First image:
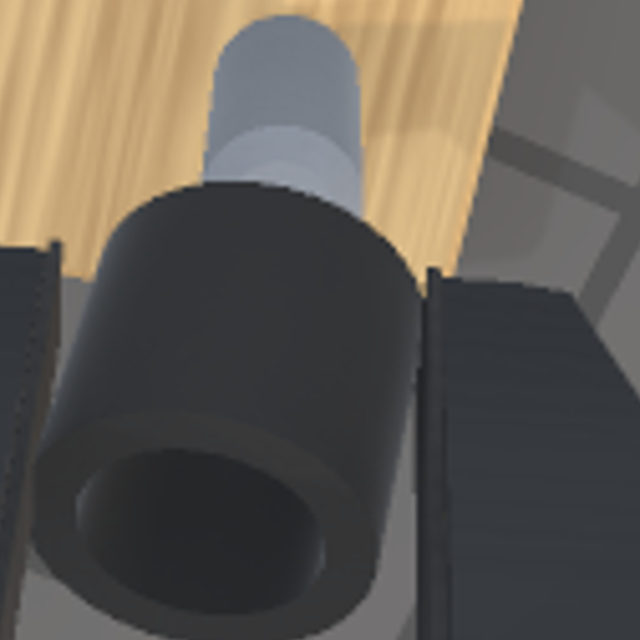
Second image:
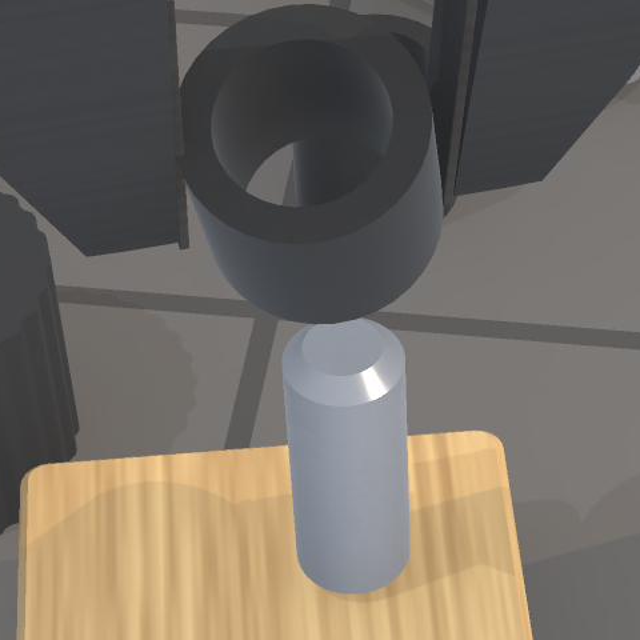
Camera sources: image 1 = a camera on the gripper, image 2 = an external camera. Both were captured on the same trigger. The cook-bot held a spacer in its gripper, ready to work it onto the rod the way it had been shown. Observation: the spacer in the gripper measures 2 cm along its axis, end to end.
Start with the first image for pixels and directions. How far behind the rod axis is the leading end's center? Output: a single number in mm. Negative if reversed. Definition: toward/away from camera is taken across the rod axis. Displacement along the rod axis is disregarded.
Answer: -0.2

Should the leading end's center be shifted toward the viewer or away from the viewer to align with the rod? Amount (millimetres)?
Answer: Away, 0.2 mm

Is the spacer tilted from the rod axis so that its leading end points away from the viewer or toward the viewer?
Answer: Toward

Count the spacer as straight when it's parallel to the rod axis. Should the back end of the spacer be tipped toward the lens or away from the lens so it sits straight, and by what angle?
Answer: Toward the lens, 23°

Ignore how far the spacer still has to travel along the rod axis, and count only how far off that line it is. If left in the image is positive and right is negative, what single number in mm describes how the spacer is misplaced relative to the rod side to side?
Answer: +1.0 mm

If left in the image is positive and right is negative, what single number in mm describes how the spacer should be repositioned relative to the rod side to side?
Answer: -1.0 mm

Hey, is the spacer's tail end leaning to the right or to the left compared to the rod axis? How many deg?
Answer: Left, 8°

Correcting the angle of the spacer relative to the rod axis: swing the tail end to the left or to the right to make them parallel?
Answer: Right

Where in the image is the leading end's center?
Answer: (262, 300)

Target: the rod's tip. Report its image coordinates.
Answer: (281, 213)

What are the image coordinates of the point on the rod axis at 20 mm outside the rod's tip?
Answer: (276, 321)

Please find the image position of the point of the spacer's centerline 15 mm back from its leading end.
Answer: (216, 474)

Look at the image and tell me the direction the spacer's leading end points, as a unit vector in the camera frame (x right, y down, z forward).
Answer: [0.12, -0.67, 0.73]

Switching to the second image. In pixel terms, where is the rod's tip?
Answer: (342, 346)

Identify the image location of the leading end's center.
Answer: (324, 212)

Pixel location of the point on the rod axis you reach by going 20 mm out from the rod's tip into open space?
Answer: (334, 189)

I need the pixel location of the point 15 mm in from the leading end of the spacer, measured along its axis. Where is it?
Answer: (307, 145)

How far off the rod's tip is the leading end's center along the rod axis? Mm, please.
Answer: 17.2 mm

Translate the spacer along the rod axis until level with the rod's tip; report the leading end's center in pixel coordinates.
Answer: (332, 346)

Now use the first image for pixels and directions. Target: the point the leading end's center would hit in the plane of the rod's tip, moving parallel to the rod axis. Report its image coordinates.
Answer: (267, 209)

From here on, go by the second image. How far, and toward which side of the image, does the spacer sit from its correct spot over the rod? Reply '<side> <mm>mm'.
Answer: left 1.0mm

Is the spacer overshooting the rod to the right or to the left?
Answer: left
